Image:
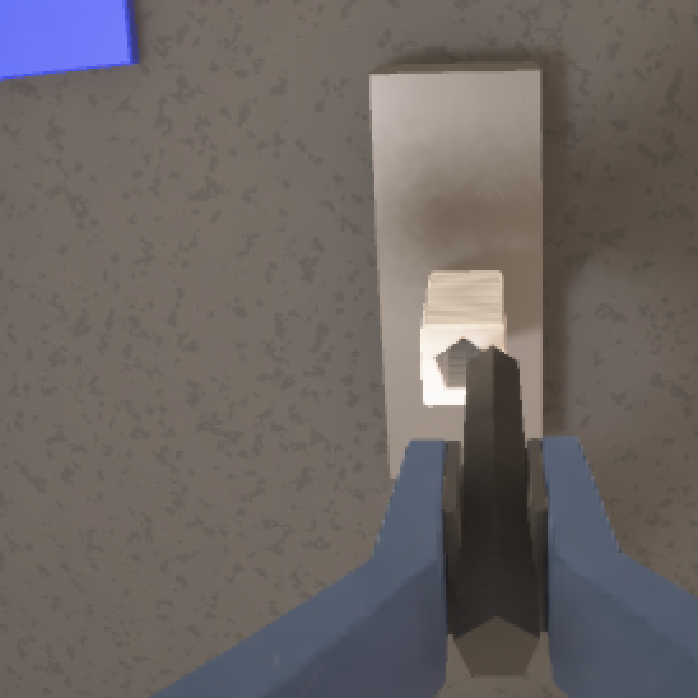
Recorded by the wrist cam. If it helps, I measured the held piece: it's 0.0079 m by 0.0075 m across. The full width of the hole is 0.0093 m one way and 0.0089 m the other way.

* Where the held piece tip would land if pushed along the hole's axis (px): (492, 360)
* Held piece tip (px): (493, 369)
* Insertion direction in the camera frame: [0.00, -0.22, 0.97]

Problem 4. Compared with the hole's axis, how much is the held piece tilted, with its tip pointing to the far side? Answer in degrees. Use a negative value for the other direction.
0
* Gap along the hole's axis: 3.8 mm

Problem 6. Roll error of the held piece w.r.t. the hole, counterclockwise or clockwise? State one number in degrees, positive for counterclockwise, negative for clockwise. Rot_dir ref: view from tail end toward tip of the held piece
0

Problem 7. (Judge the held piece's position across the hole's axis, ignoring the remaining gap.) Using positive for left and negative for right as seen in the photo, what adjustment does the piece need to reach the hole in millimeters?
+4.6 mm

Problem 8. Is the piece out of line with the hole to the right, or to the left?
right
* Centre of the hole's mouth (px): (463, 366)

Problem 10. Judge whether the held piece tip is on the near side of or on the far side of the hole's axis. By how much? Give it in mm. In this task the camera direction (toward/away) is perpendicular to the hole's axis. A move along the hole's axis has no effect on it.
Near side, 1.2 mm

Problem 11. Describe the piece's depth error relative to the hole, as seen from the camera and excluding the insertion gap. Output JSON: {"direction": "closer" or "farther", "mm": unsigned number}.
{"direction": "closer", "mm": 1.2}
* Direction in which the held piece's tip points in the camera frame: [0.01, -0.22, 0.97]
